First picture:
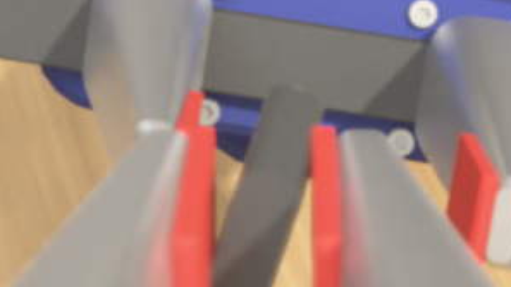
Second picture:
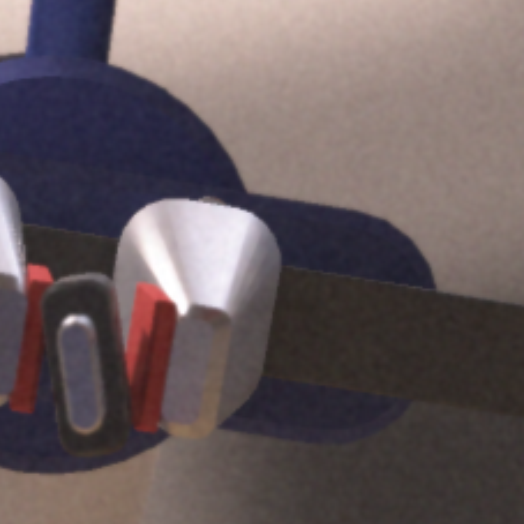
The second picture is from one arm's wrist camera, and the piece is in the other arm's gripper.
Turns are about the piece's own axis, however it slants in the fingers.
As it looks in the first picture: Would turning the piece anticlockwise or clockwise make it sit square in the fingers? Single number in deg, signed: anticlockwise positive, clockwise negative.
17
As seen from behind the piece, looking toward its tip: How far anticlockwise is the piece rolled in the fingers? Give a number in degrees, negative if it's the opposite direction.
-17
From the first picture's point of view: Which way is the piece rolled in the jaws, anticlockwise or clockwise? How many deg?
17 deg clockwise
